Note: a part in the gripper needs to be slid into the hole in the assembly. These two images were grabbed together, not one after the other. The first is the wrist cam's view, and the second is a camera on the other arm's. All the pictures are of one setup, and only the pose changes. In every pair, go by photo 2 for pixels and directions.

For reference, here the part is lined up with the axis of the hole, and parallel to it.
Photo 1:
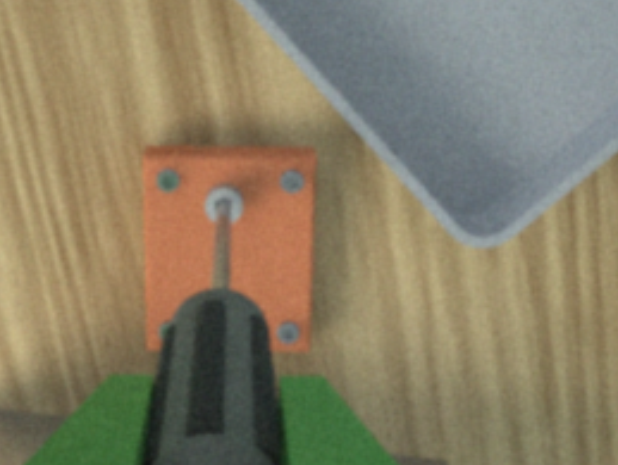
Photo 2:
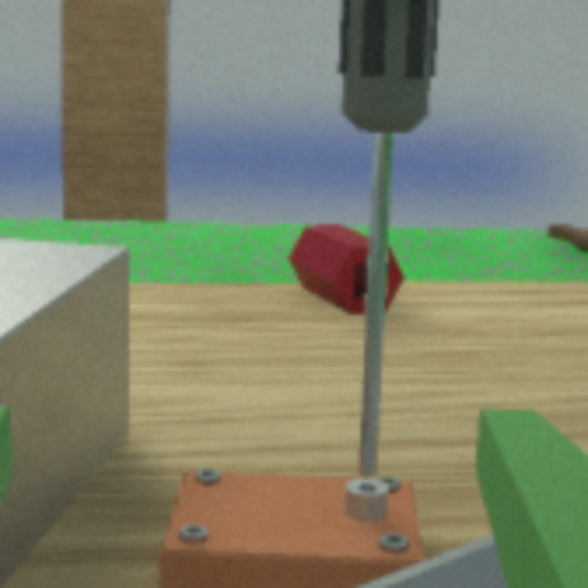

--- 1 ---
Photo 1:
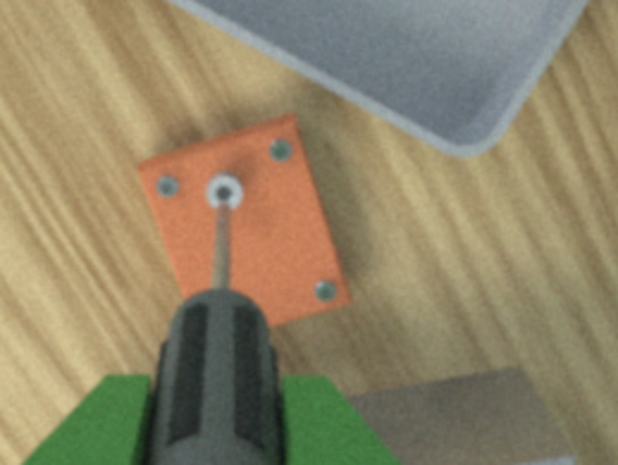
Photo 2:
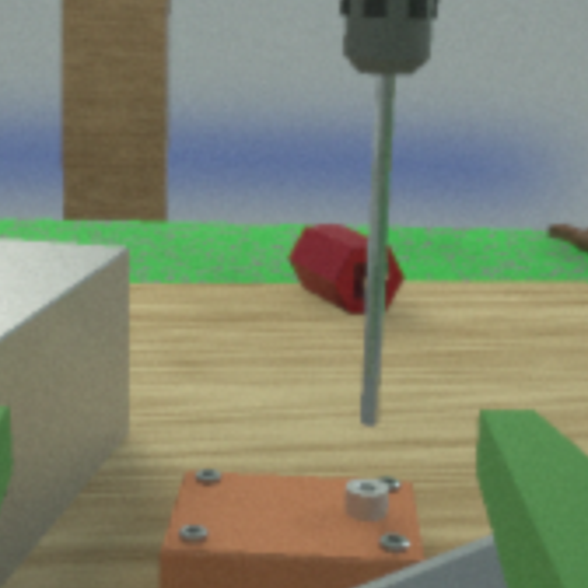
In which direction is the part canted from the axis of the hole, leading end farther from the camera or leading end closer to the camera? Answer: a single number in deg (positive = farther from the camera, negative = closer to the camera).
0
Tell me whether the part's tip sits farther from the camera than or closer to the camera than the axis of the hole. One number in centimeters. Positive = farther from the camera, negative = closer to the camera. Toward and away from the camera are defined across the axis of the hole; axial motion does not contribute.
0.00

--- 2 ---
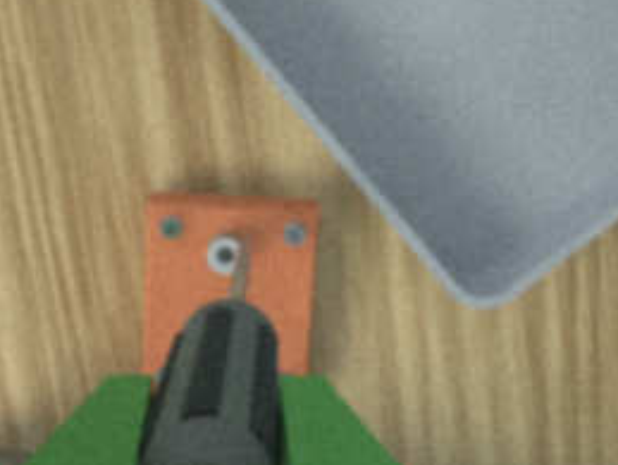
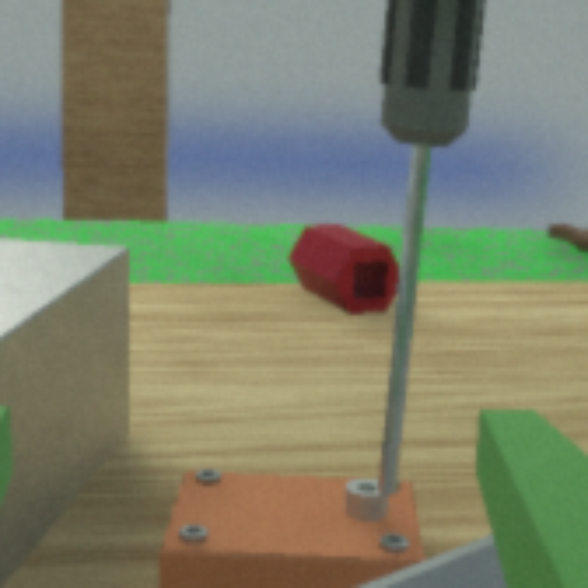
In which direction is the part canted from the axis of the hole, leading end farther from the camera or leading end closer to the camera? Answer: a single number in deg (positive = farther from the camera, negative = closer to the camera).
-2
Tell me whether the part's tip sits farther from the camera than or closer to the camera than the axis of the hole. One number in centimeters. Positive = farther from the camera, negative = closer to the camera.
-0.42

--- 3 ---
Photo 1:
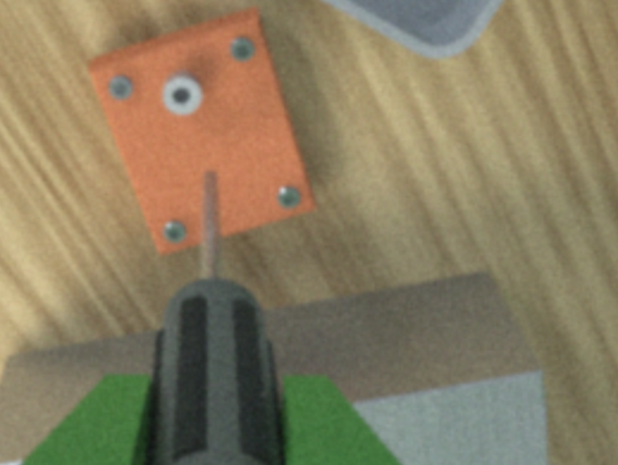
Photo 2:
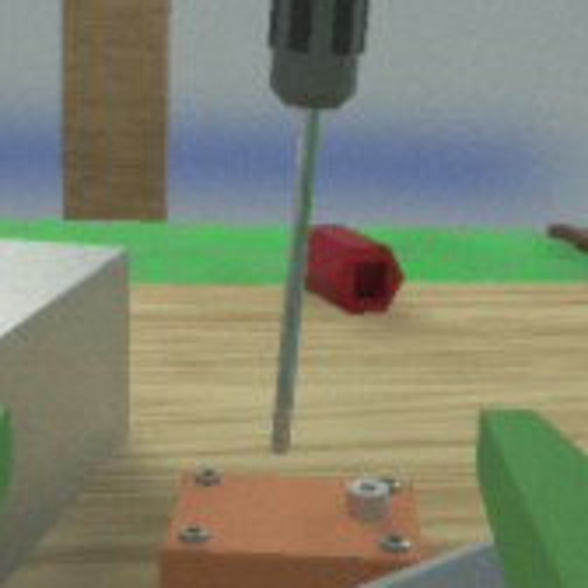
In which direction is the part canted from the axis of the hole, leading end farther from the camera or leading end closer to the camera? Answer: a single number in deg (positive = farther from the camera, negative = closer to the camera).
0
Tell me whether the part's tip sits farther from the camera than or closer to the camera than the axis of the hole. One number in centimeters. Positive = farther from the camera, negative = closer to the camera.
-0.09

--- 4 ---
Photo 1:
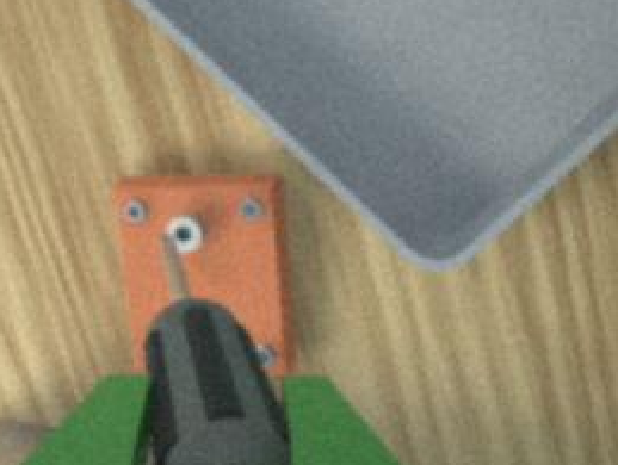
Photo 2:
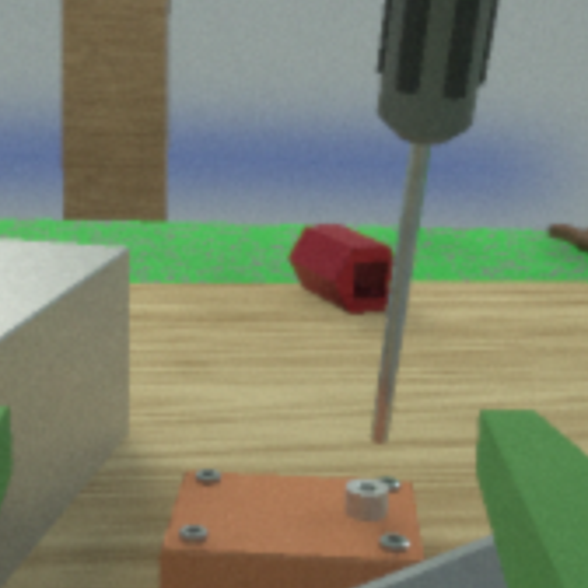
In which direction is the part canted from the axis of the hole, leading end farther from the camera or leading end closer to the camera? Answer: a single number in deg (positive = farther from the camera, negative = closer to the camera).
21
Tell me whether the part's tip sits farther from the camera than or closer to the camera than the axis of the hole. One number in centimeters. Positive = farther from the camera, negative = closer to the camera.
0.10

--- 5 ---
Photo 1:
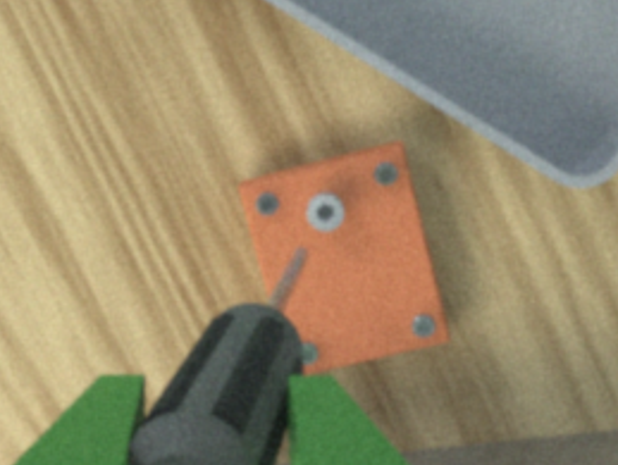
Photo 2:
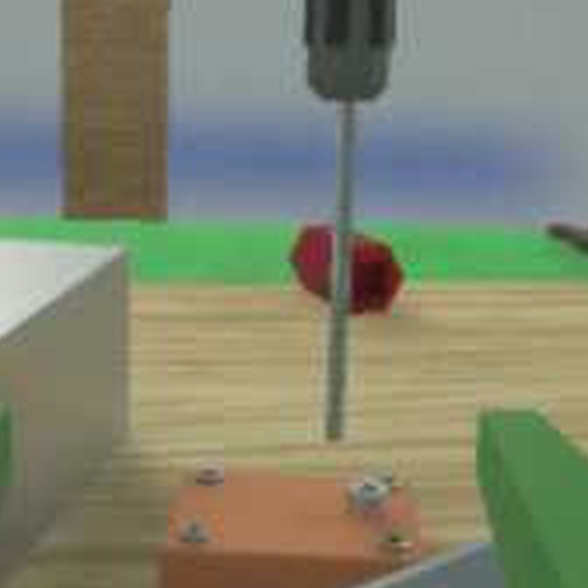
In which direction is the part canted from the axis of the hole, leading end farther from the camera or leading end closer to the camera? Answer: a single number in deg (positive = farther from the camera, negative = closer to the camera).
-5
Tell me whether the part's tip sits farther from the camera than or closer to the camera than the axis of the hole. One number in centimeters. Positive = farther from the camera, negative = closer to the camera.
0.67
